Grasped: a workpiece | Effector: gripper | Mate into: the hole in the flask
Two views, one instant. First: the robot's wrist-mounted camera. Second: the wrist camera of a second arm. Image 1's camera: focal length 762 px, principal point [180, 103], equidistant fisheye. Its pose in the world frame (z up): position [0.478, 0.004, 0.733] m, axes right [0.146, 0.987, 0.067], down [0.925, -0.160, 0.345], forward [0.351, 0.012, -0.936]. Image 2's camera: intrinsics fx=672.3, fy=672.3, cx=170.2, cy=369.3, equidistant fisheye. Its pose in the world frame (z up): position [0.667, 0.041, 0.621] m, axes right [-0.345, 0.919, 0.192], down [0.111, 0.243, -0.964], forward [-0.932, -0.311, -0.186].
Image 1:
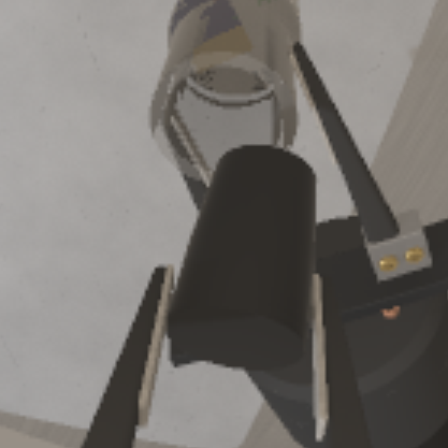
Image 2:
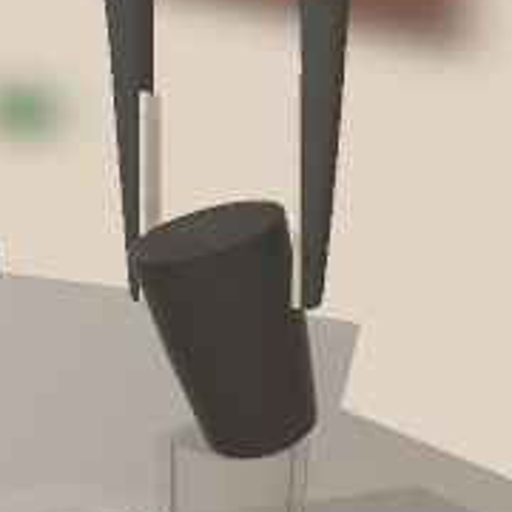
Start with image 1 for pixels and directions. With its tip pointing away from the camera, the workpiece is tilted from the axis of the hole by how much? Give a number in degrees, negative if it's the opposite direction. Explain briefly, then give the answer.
If it were straight, the workpiece would be seen about 30° from end-on
It's seen about 54° from end-on
Its back end leans 54 - 30 = 24° further from the camera, so its tip points nearer to the camera
Answer: -24
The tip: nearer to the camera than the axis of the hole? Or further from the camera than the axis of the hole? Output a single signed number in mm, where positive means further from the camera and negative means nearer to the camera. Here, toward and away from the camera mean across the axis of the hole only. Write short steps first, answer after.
Image 1: tip at [265, 177], hole at [223, 121]
Image 2: tip at [260, 422], hole at [233, 437]
Let g be the gap along the axis, d the offset away from image 1's camera, and s the offset to the right in image 1
s ≈ 9.8 mm
In image 1 it looks 10.4 mm out along the axis: 0.44 g + 0.9 d - 0.06 s = 10.4
In image 2 it looks 2.9 mm out along the axis: 0.96 g - 0.24 d - 0.11 s = 2.9
Solving: g = 6.4 mm, d = 9.1 mm
Answer: 9.1
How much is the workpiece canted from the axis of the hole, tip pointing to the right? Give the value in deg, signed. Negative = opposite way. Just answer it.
6
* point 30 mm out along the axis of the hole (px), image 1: [212, 196]
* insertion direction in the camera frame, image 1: [0.11, -0.42, 0.90]
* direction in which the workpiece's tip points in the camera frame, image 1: [0.22, -0.73, 0.65]
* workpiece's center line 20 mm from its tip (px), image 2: [233, 326]
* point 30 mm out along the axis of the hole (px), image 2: [235, 288]
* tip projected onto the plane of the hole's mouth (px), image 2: [259, 456]
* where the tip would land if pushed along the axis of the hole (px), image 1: [266, 162]
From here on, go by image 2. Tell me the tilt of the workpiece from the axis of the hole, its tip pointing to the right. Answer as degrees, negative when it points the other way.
15
